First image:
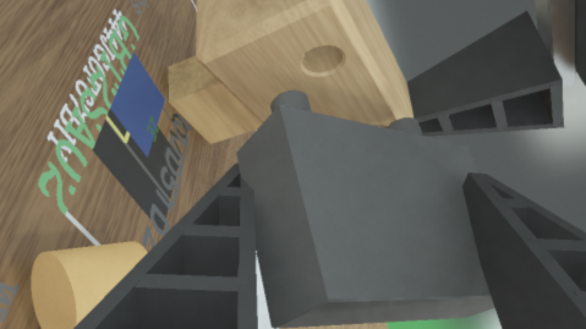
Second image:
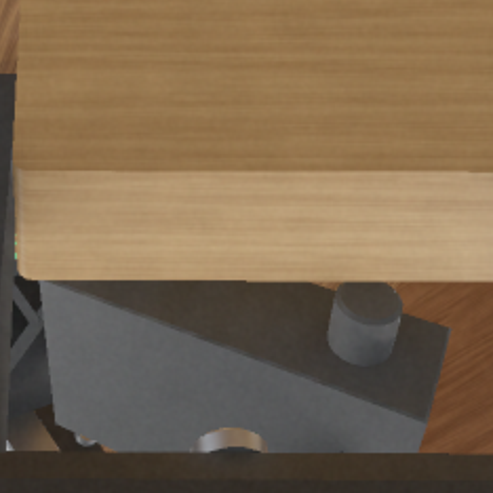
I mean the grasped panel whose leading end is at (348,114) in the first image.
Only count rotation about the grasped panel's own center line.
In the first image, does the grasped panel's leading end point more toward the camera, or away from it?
away

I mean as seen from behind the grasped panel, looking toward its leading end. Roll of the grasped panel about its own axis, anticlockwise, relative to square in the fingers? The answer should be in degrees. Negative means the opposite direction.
-28

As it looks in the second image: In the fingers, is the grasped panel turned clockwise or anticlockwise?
anticlockwise
